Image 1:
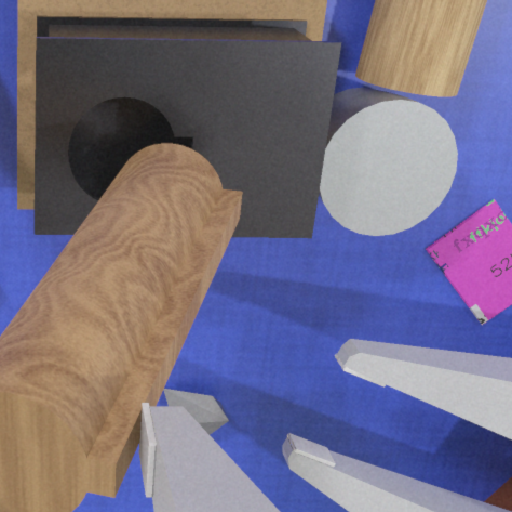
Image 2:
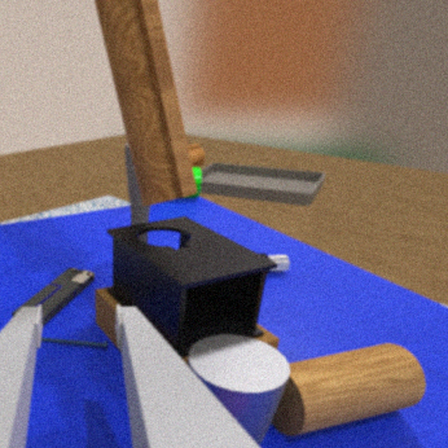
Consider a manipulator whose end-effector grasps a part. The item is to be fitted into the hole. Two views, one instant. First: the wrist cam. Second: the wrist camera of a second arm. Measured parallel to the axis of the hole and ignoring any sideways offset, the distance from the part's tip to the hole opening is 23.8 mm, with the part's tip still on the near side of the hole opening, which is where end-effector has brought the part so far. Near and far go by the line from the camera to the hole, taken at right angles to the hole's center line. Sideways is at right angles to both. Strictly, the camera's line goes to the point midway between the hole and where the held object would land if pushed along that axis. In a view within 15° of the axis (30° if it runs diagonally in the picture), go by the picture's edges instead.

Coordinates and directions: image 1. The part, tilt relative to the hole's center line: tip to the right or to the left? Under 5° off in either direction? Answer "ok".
right

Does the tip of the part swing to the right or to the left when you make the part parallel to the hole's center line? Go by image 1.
left

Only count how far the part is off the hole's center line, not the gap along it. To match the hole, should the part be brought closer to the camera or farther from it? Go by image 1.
Closer

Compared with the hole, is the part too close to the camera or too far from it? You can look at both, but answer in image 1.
Too far

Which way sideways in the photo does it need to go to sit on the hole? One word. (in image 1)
left

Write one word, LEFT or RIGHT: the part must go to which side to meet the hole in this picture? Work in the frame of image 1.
LEFT
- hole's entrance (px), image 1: [122, 152]
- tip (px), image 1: [169, 196]
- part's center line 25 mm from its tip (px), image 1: [143, 239]
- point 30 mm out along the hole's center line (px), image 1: [130, 185]
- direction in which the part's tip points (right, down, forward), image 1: [0.33, -0.56, 0.76]
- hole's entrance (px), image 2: [163, 236]
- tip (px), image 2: [169, 198]
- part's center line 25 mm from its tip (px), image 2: [158, 147]
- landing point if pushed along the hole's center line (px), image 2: [166, 243]
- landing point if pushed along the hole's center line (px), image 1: [159, 170]

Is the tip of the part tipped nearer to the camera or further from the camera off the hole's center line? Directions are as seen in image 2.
nearer

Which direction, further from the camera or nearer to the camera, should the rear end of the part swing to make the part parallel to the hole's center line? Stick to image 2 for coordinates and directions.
nearer
